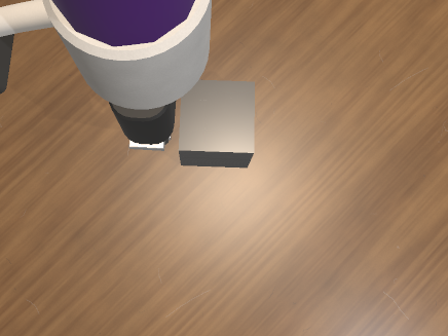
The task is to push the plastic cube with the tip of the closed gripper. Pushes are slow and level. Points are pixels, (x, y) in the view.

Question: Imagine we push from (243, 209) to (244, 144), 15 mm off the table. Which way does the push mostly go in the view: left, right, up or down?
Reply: up

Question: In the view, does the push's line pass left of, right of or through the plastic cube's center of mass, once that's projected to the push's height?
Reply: Right of it

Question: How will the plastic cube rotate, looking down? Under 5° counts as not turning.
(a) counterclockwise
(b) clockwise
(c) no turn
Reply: a
